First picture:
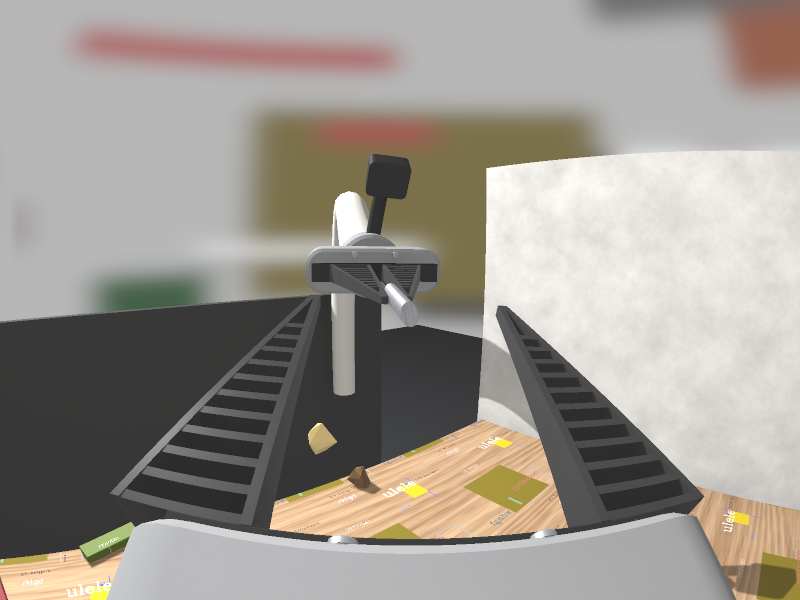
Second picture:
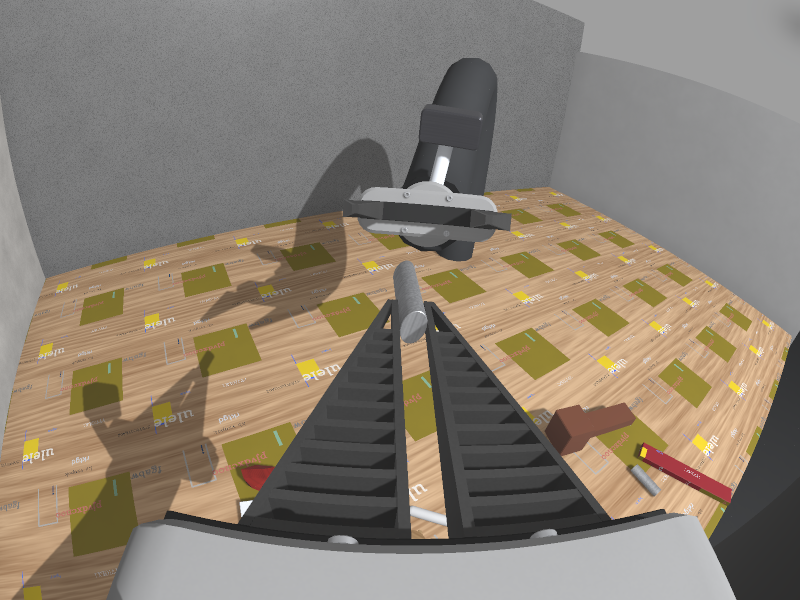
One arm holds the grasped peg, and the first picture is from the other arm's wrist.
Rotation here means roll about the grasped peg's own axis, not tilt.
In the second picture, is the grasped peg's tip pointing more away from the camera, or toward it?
Away
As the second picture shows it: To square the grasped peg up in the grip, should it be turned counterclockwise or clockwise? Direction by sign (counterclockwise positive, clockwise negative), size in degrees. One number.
+14
